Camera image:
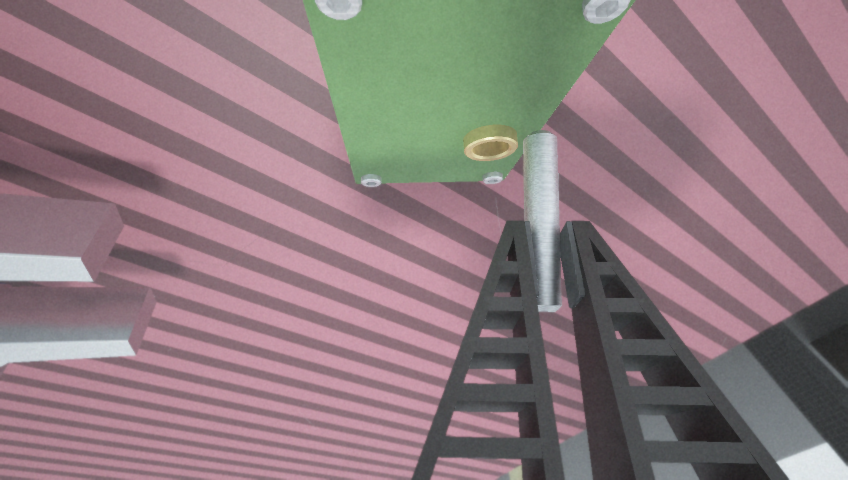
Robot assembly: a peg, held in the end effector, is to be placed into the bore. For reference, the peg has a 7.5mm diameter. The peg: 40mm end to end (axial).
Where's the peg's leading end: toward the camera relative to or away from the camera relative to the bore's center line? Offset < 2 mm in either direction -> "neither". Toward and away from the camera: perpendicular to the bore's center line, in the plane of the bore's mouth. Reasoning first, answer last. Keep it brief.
Tip at (539, 134), bore at (490, 150)
Gap along the axis ≈ 2.6 mm
Pushed straight in, it lands at (538, 124)
Its miss has a component of 18.4 px toward the camera
Scale that way ≈ 1.79 px/mm
Offset = 18.4 / 1.79 = 10.3 mm
Answer: toward

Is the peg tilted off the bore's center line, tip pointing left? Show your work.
Tip at (539, 134)
30 mm back along its center line: (542, 265)
If it were straight, that would be at (555, 264)
The difference has a component of 12.5 px left
At about 4.85 px/mm, that's 12.5 / 4.85 = 2.6 mm
Its rear end leans asin(2.6 / 30) = 5° that way, so its tip points right
Answer: no

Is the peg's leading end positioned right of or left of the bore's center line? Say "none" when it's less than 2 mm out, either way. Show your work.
Tip at (539, 134), bore at (490, 150)
Gap along the axis ≈ 2.6 mm
Pushed straight in, it lands at (538, 124)
Its miss has a component of 50.0 px right
Scale that way ≈ 4.19 px/mm
Offset = 50.0 / 4.19 = 11.9 mm
Answer: right
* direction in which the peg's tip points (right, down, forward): [0.03, -0.99, 0.16]
